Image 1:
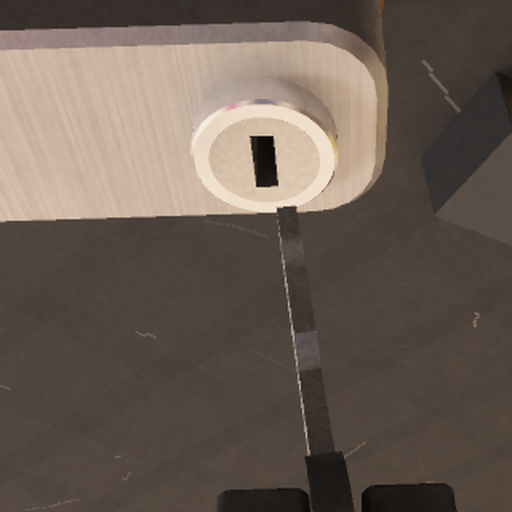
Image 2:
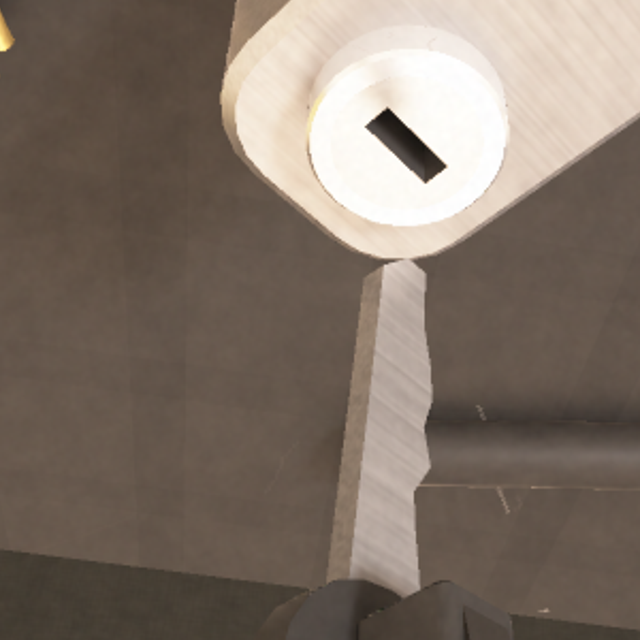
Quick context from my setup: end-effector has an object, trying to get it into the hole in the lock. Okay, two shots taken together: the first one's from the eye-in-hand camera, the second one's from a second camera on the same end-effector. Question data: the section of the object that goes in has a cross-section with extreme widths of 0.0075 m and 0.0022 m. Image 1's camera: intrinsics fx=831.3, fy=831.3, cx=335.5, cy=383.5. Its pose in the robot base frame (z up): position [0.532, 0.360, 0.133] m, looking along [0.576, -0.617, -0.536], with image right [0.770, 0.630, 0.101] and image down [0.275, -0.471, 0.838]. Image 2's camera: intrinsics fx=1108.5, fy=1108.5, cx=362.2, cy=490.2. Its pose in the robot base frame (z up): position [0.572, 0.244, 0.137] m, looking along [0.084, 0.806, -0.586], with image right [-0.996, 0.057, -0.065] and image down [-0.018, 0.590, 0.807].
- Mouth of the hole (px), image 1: (264, 162)
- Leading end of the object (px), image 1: (286, 213)
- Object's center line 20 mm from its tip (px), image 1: (307, 360)
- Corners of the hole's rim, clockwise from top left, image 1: (249, 136), (273, 135), (278, 186), (256, 186)
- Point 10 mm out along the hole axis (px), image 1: (263, 222)
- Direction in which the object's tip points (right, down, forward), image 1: [-0.13, -0.83, 0.53]
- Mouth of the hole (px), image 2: (407, 146)
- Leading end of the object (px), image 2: (407, 272)
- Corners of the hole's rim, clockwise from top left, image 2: (363, 126), (387, 106), (448, 166), (425, 184)
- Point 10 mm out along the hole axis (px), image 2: (408, 217)
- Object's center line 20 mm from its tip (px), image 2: (389, 462)
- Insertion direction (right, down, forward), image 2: [0.01, -0.78, 0.63]
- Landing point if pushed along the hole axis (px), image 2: (405, 187)
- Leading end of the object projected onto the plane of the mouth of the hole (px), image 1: (287, 141)

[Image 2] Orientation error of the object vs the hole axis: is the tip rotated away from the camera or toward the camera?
Toward

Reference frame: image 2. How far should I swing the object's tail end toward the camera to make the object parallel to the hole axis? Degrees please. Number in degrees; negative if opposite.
4

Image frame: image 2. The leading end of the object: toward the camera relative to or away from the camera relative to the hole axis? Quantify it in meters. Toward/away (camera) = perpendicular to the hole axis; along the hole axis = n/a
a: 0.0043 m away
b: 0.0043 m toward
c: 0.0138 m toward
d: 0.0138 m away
a

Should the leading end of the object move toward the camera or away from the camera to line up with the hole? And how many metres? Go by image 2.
0.0043 m toward

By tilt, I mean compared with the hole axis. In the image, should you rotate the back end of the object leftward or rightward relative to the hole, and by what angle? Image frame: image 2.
Rightward, 5°

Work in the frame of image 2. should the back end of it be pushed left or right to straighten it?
right

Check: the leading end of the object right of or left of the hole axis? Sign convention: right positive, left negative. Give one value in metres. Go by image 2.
-0.0002

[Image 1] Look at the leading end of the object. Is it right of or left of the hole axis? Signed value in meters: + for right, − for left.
0.0027

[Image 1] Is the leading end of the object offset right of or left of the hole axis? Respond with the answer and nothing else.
Right
